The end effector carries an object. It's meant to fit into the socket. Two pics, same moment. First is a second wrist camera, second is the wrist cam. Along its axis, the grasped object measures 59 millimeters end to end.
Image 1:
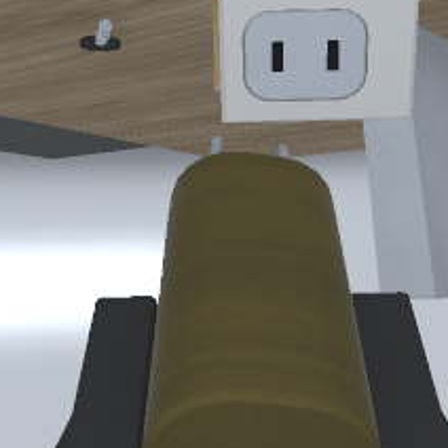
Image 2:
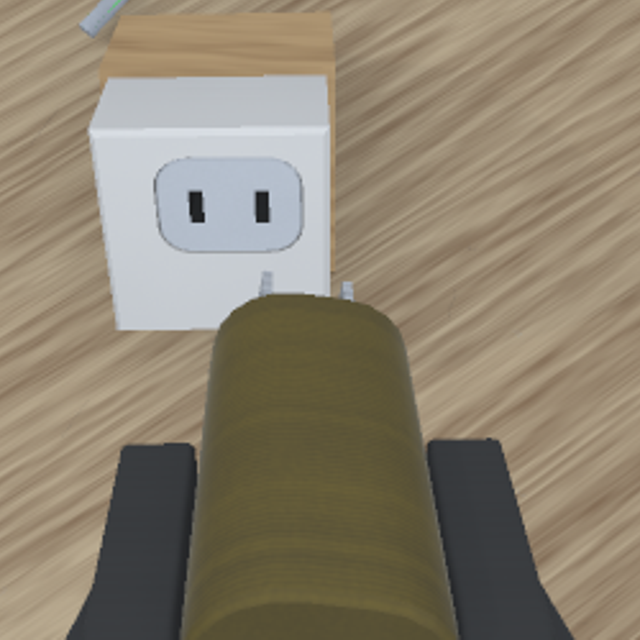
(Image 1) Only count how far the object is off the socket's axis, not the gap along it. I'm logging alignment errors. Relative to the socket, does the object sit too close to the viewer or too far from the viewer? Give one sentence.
It sits too far from the viewer.
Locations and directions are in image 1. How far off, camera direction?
3.9 mm too far from the camera.
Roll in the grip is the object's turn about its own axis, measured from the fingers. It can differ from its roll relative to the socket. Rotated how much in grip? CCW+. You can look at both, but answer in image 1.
-10°
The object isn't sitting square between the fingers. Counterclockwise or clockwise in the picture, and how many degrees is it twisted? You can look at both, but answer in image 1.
Clockwise, 10°
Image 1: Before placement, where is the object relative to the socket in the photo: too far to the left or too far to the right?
It's too far to the left.
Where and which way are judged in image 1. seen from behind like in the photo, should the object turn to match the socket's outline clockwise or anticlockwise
anticlockwise
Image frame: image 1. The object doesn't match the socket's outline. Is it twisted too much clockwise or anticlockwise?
clockwise
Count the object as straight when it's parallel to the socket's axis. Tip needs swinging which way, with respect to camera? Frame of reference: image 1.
Away from the camera.
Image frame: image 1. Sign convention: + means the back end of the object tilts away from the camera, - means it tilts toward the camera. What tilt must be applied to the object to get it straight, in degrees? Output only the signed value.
-4
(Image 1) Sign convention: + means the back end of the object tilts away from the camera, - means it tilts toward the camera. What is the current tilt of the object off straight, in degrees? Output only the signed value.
+4
